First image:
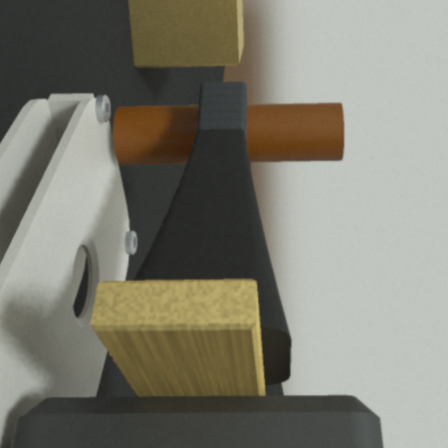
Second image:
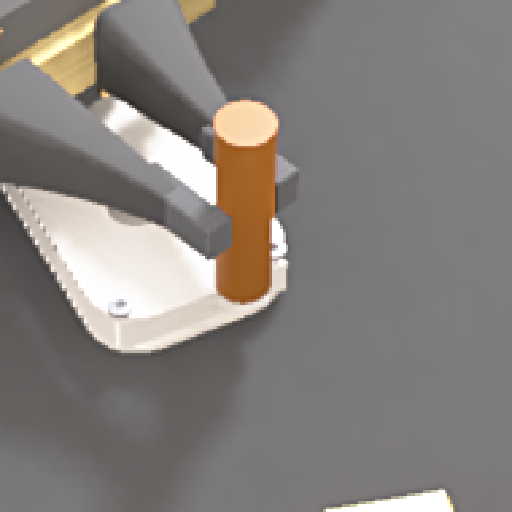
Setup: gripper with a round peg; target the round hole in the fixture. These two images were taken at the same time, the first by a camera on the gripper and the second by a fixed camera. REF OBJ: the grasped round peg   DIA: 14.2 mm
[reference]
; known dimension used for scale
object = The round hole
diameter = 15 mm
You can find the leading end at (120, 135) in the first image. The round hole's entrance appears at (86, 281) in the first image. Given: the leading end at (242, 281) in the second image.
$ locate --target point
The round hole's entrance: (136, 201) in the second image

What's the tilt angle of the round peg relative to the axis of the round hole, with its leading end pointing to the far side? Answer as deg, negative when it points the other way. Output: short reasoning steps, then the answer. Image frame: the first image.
If it were straight, the round peg would be seen about 76° from end-on
It's seen about 76° from end-on
Its back end leans 76 - 76 = 0°
=> 0
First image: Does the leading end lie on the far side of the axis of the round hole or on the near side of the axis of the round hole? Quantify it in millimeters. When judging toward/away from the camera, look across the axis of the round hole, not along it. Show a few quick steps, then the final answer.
The first image: leading end at (120, 135), round hole at (86, 281)
The second image: leading end at (242, 281), round hole at (136, 201)
Let g be the gap along the axis, d the offset away from the first image's camera, and s the offset downward in the first image
s ≈ -32.3 mm
In the first image it looks 6.6 mm out along the axis: 0.96 g + 0.29 d + 0.04 s = 6.6
In the second image it looks -20.3 mm out along the axis: 0.69 g - 0.7 d + 0.2 s = -20.3
Solving: g = 1.7 mm, d = 21.5 mm
=> 21.5 mm to the far side
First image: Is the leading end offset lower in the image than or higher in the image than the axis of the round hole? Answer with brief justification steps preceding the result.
Leading end at (120, 135), round hole at (86, 281)
Gap along the axis ≈ 1.7 mm
Pushed straight in, it lands at (114, 135)
Its miss has a component of 143.8 px toward the top of the picture
Scale that way ≈ 4.46 px/mm
Offset = 143.8 / 4.46 = 32.2 mm
=> Higher
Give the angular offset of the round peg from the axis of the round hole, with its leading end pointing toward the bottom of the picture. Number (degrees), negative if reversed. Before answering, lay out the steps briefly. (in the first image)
Leading end at (120, 135)
50 mm back along its center line: (325, 132)
If it were straight, that would be at (325, 132)
The difference has a component of 0.0 px toward the top of the picture
At about 4.1 px/mm, that's 0.0 / 4.1 = 0.0 mm
Its back end leans asin(0.0 / 50) = 0° that way
=> 0
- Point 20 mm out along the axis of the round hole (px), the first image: (183, 279)
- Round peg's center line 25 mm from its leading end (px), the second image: (244, 211)
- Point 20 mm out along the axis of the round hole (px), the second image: (133, 145)
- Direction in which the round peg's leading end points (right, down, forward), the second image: [-0.05, 0.66, 0.75]
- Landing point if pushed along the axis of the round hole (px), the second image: (242, 286)
